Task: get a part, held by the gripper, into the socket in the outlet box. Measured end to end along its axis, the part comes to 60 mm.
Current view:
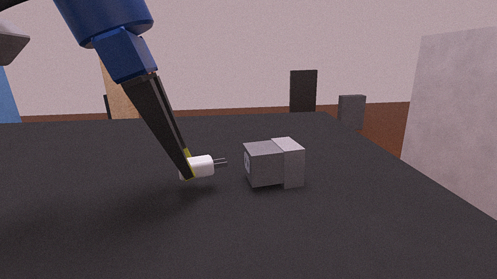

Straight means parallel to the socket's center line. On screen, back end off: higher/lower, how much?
Lower, 2°
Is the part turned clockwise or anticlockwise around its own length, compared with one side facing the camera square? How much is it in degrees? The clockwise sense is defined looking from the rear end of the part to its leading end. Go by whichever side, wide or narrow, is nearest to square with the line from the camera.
Can't tell exactly from this view: probably between 41 degrees clockwise and 1 degree anticlockwise. A closer look or another angle would help.
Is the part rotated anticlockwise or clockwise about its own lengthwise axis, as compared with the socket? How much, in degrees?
Can't tell exactly from this view: probably between 11 degrees clockwise and 31 degrees anticlockwise. A closer look or another angle would help.
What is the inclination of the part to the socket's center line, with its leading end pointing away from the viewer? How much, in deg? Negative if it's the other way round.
4
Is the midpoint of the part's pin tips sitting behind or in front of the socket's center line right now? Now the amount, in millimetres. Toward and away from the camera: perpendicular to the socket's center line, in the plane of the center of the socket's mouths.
Can't tell exactly from this view: somewhere between 6.0 mm in front and 22.0 mm behind. A closer look or another angle would help.
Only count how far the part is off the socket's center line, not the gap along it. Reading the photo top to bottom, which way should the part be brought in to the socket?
Toward the bottom
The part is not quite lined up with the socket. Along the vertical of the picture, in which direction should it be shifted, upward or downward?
Downward
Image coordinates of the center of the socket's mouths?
(246, 162)
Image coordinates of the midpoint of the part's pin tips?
(226, 162)
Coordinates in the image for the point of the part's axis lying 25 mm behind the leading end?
(207, 165)
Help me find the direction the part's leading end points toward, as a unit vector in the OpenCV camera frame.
[0.95, -0.13, 0.28]
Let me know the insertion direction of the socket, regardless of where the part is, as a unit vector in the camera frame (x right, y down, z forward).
[0.97, -0.10, 0.21]
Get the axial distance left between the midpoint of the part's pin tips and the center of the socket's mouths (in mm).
26.3
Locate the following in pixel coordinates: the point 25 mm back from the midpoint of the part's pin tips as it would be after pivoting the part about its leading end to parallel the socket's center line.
(206, 164)
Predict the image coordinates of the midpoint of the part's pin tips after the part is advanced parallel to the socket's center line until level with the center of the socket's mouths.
(246, 159)
